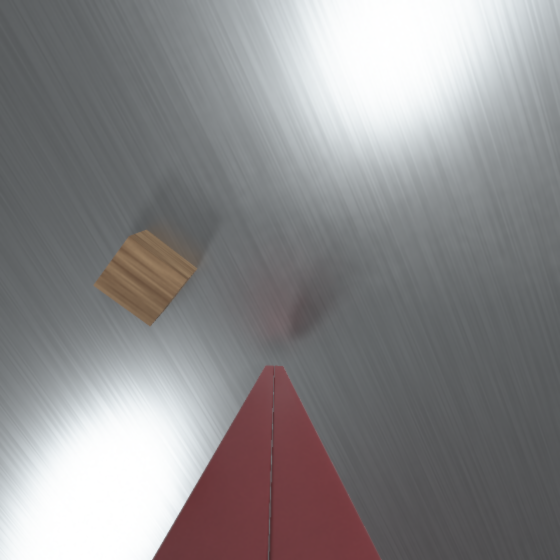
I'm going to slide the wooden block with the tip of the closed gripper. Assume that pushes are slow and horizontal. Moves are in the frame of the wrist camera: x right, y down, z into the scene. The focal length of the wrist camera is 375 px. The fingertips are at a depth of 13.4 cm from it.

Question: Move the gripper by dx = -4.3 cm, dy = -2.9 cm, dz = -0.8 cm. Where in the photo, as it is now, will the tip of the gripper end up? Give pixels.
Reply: (147, 295)

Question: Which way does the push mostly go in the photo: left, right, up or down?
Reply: left

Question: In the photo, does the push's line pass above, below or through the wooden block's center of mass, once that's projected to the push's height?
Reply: Below it

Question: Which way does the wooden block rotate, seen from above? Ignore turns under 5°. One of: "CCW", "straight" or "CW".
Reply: CW
